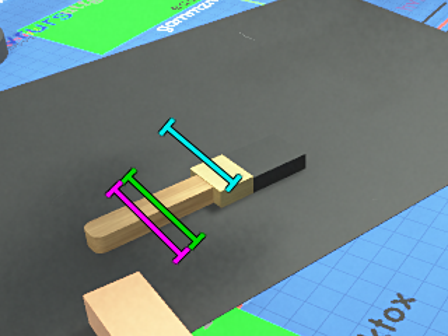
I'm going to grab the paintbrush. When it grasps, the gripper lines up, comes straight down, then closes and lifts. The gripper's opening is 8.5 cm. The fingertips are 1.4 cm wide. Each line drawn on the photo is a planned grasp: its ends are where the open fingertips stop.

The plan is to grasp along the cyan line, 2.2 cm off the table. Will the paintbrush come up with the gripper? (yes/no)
no
